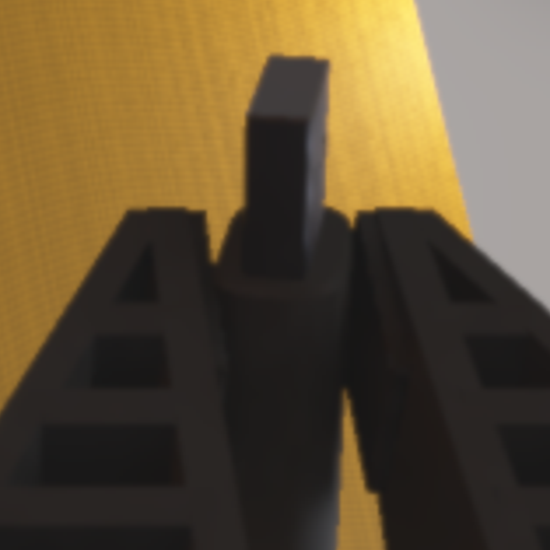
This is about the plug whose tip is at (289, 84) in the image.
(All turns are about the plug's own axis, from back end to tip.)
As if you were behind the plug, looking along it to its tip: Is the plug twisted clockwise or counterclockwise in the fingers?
Counterclockwise

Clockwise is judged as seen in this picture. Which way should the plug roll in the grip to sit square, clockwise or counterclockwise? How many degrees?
15 degrees counterclockwise

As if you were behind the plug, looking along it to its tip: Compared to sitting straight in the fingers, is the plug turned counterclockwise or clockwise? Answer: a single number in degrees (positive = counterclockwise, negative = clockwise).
+15
